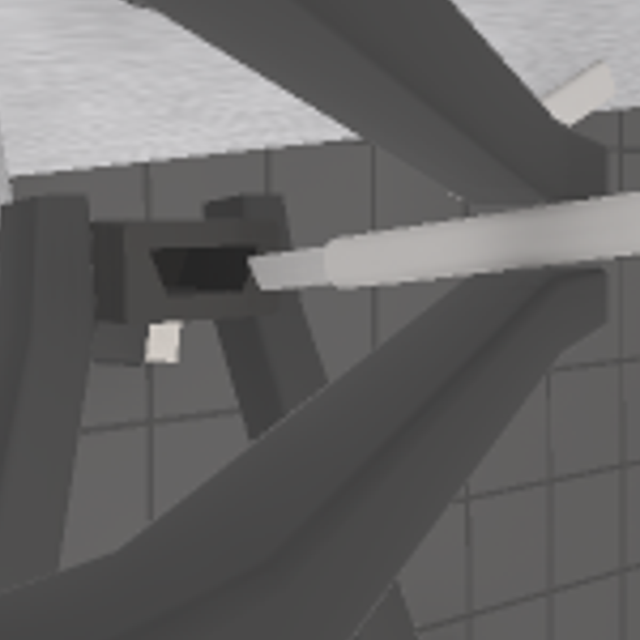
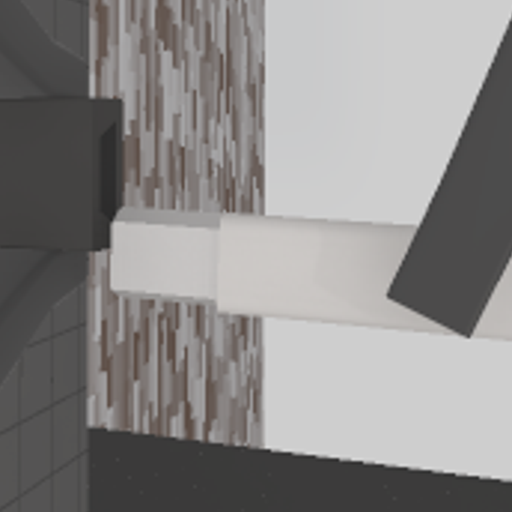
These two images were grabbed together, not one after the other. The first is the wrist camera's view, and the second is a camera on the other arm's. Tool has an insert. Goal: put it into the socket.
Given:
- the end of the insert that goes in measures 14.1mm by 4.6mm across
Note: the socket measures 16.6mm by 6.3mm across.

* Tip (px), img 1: (288,271)
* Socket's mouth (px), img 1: (205,270)
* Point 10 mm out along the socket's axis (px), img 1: (249,273)
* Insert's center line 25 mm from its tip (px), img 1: (413,254)
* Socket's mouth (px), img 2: (108,173)
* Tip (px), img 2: (114,253)
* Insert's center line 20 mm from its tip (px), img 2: (244,264)
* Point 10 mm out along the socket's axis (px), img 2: (169,174)
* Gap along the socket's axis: 1.3 mm
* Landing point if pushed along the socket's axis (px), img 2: (106,253)
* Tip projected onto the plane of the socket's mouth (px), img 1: (282,271)
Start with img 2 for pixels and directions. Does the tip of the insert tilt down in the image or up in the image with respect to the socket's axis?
Up
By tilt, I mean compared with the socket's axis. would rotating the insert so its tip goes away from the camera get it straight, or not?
yes
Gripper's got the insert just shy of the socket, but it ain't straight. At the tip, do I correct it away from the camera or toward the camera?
Away
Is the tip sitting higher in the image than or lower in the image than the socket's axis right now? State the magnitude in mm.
12.3 mm lower
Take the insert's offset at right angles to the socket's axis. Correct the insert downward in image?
No
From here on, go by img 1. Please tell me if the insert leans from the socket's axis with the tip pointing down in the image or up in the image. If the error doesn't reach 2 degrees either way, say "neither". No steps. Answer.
Down
